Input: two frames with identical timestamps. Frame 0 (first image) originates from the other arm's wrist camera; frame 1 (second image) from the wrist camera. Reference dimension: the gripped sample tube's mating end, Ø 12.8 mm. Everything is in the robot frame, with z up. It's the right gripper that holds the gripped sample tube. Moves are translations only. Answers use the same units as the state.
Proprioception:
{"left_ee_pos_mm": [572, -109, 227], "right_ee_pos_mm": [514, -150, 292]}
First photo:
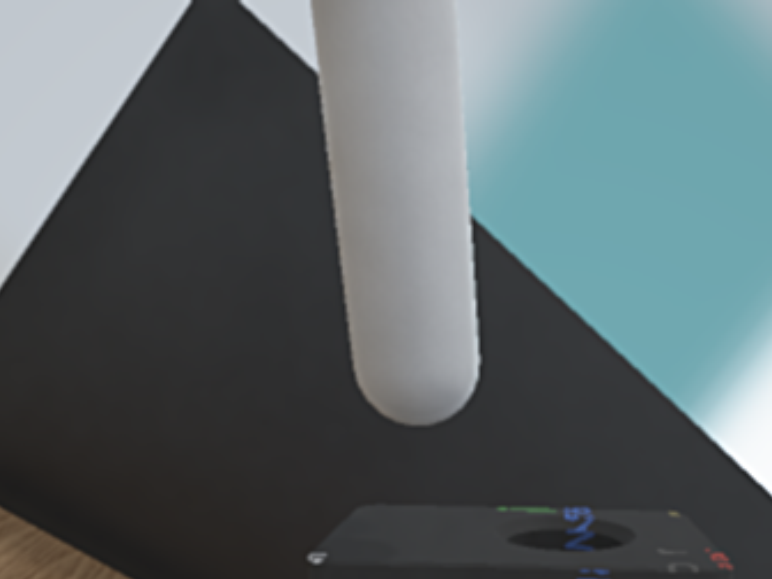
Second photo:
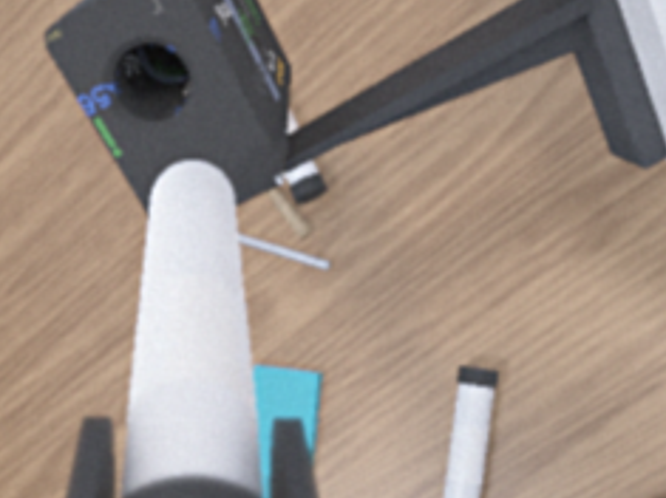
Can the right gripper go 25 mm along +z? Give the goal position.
[514, -150, 317]
